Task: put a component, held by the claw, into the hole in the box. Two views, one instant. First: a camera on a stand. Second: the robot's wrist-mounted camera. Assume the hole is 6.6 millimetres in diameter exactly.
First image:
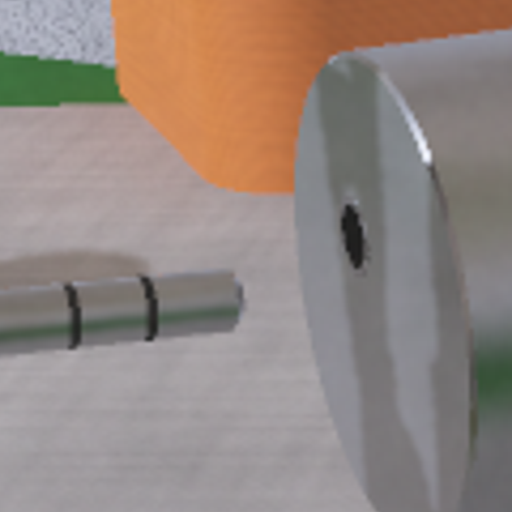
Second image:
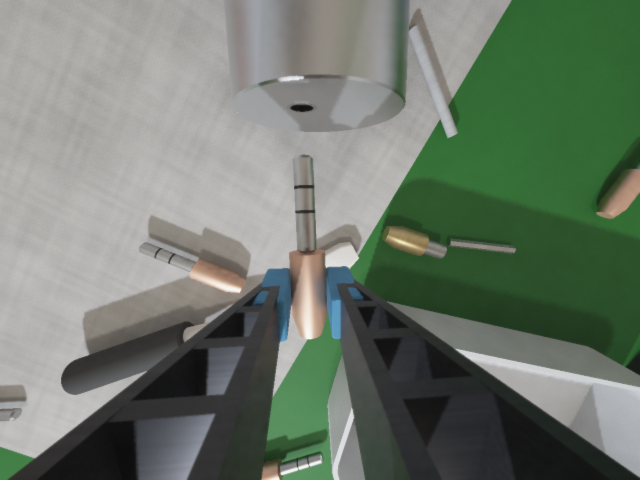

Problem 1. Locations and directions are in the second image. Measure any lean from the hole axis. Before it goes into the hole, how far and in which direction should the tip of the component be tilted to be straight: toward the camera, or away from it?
4° toward the camera

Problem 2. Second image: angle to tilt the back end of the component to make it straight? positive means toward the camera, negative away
-4°

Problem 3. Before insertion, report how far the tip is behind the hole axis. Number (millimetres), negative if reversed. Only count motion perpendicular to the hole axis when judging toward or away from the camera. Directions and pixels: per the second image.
4.5

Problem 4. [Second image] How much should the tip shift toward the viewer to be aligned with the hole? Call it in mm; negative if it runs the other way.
4.5

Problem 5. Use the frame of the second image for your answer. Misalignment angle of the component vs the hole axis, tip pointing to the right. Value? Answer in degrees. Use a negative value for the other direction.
-1
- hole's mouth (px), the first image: (353, 236)
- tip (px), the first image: (237, 298)
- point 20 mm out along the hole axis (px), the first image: (159, 269)
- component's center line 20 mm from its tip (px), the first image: (37, 319)
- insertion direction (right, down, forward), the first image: [0.91, -0.15, 0.39]
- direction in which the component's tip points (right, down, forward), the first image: [0.90, -0.08, 0.42]
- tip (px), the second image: (302, 156)
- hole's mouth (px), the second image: (301, 108)
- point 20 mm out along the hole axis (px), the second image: (304, 180)
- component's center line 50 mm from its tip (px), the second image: (309, 311)
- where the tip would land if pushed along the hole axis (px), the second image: (301, 112)
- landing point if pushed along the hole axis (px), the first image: (355, 278)
